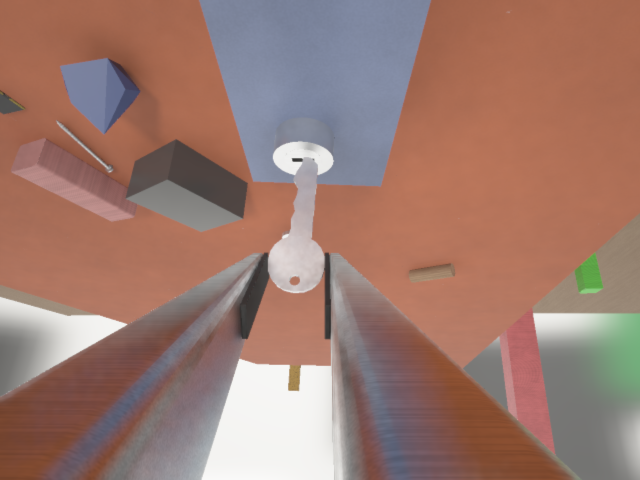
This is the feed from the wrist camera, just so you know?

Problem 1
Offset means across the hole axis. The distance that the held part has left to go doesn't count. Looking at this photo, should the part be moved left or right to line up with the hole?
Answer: It should be moved left.
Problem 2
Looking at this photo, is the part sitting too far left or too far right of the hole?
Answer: It's sitting too far right.
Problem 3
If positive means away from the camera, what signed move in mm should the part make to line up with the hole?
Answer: +4 mm
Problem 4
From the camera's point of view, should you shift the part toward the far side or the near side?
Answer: The far side
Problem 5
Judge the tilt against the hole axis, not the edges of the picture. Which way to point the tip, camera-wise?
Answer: Away from the camera.
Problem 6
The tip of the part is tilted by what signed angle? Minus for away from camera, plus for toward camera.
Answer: +7°
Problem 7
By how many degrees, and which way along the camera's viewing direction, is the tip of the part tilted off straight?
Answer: 7° toward the camera
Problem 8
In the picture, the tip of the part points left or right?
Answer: right
